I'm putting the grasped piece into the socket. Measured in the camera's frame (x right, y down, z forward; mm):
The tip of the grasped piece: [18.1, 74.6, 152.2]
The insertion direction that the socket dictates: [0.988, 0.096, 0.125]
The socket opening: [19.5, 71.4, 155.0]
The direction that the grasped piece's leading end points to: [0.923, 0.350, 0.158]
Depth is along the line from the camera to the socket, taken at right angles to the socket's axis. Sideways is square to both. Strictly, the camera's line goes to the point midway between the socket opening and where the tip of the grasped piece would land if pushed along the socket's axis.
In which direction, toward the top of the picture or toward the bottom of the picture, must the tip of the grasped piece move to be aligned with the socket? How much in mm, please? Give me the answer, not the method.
up, 4.1 mm
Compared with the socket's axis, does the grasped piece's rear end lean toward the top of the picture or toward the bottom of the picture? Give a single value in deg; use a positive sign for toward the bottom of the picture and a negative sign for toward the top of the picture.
-13
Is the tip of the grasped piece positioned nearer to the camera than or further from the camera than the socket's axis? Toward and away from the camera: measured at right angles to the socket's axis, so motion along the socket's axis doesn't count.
nearer
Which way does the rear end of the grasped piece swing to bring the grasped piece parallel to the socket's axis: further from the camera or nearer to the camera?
further
